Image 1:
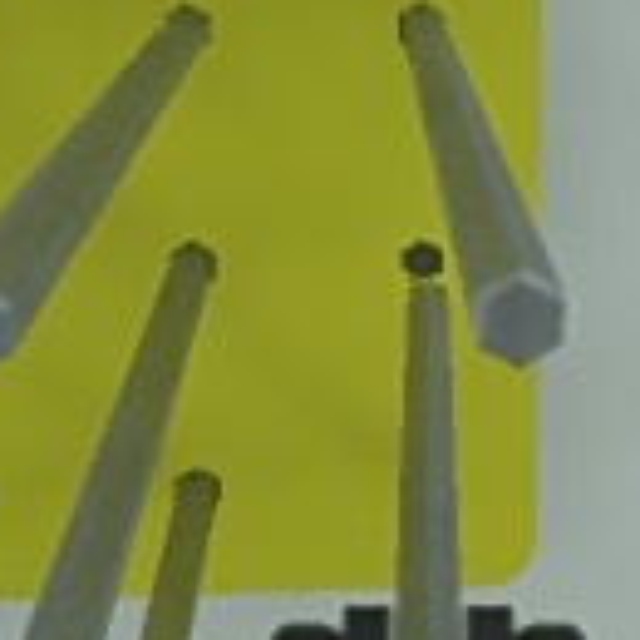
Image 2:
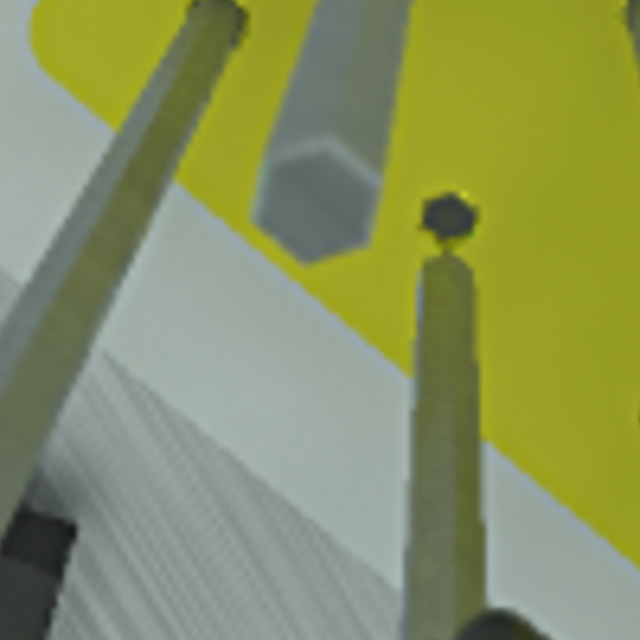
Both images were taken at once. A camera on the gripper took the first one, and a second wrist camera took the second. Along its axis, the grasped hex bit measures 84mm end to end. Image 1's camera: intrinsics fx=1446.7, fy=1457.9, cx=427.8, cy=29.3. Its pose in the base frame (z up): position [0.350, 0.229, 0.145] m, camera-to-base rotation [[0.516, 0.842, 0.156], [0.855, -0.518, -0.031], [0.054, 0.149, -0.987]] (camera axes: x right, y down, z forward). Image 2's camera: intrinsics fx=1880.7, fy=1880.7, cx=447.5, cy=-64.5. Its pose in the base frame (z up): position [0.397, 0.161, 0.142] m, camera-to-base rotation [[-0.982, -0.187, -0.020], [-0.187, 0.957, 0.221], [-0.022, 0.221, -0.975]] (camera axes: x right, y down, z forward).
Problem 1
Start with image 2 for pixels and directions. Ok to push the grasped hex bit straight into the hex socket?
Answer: No. Swing the grasped hex bit's back end 3.1° away from the viewer, pivoting on its tip. Then guide it straight in.
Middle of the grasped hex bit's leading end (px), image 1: (428, 298)
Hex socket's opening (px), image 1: (422, 262)
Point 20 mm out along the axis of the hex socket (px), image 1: (434, 337)
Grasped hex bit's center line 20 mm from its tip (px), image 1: (428, 392)
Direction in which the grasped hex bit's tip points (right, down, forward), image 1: [0.00, -0.17, 0.99]
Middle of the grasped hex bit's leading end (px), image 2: (445, 278)
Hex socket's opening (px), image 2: (449, 221)
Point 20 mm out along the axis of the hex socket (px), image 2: (442, 337)
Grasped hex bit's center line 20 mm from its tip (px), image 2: (445, 397)
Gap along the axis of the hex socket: 10.5 mm
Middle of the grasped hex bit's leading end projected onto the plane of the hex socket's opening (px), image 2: (449, 221)
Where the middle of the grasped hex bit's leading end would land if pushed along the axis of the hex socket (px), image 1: (422, 262)
